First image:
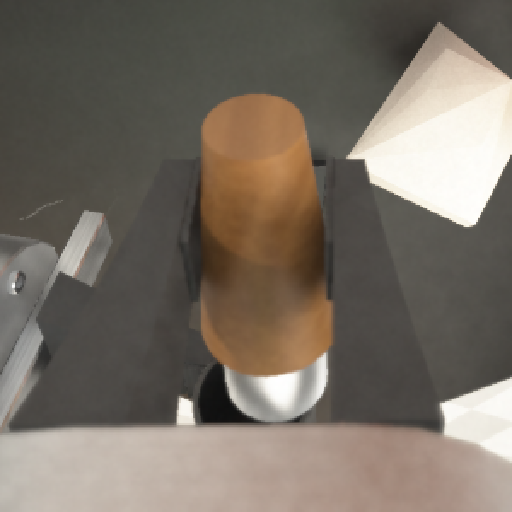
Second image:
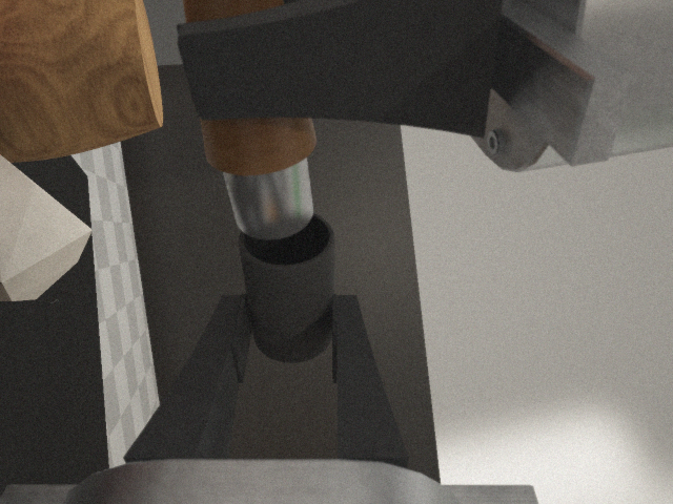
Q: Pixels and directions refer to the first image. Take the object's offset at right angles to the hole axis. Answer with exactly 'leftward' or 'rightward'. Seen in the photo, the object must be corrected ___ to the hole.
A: leftward

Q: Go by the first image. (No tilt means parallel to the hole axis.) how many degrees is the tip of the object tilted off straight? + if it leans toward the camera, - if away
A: +4.5°

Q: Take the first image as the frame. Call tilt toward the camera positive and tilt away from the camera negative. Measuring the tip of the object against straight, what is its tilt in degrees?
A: +4.5°

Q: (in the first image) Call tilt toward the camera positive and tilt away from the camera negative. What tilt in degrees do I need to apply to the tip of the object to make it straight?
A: -4.5°

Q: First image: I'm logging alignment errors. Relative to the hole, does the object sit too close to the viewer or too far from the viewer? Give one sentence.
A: It sits too far from the viewer.

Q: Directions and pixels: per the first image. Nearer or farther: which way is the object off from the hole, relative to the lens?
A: Farther
